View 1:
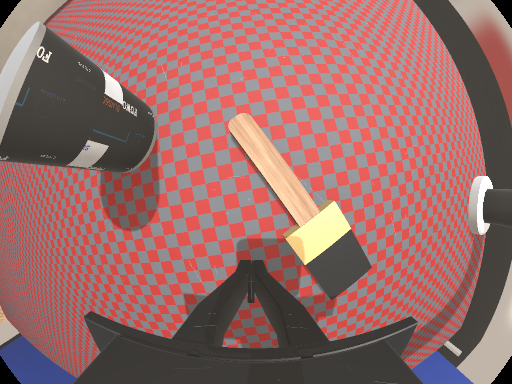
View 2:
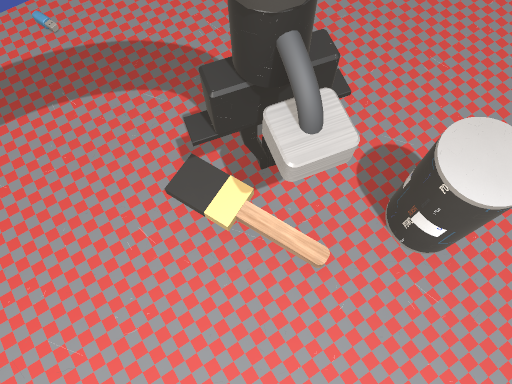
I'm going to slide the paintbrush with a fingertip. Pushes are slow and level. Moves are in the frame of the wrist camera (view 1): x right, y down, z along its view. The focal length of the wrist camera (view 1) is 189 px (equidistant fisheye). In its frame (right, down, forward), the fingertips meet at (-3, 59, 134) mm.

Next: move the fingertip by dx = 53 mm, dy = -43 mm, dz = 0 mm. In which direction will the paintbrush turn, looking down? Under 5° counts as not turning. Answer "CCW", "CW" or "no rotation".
no rotation
